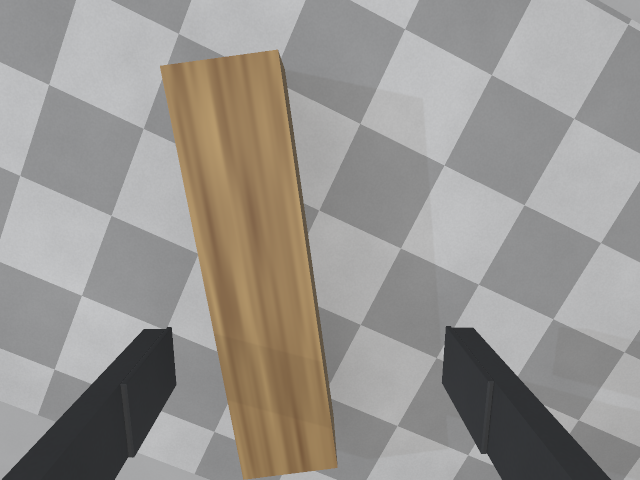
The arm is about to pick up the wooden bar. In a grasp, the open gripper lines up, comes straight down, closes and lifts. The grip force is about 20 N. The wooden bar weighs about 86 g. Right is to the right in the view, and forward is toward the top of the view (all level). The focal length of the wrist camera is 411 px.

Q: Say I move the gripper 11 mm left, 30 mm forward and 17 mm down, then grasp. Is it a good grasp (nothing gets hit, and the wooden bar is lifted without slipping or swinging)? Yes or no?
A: Yes
